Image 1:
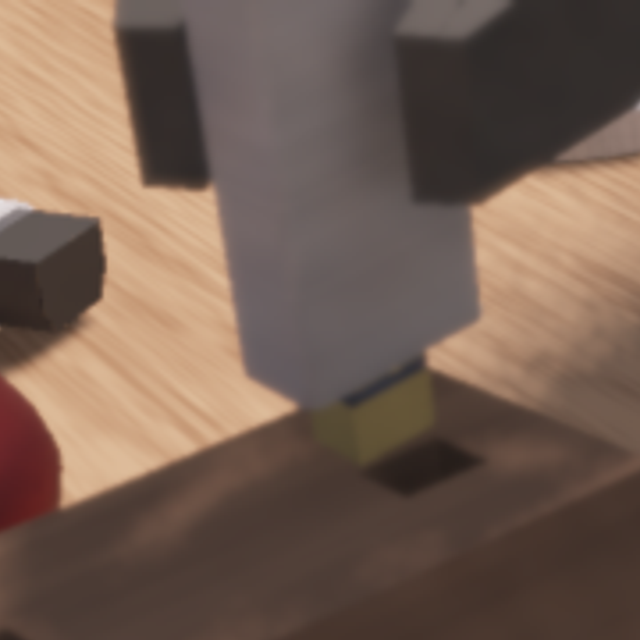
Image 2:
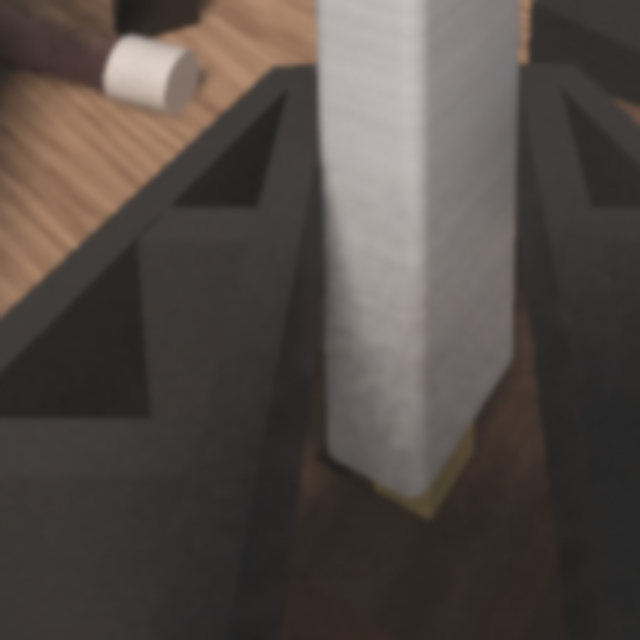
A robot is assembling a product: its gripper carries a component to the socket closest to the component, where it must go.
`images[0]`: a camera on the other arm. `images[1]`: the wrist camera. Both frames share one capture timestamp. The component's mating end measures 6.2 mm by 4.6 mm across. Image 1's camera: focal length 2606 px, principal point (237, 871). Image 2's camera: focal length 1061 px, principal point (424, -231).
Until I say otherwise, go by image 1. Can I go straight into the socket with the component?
No. Swing the component's rear end 2 degrees right and 7 degrees away from the camera, pivoting on its tip. Shift the component 2.8 mm right and 4.3 mm toward the camera. Then push it straight in.
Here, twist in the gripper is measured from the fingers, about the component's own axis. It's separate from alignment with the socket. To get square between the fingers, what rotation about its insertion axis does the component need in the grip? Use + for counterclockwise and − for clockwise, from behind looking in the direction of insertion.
30°
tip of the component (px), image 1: (374, 433)
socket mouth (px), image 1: (422, 467)
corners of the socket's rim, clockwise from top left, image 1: (355, 473), (436, 437), (489, 460), (407, 498)
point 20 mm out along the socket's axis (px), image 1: (399, 158)
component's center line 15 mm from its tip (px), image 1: (347, 222)
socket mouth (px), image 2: (368, 439)
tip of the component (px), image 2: (424, 472)
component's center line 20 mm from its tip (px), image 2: (424, 234)
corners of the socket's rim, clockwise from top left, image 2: (364, 388), (420, 419), (372, 495), (313, 459)
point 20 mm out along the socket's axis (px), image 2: (364, 232)
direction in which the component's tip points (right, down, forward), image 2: [0.00, 0.97, 0.25]
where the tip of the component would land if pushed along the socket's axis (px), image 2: (424, 478)
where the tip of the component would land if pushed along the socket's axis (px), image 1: (375, 441)
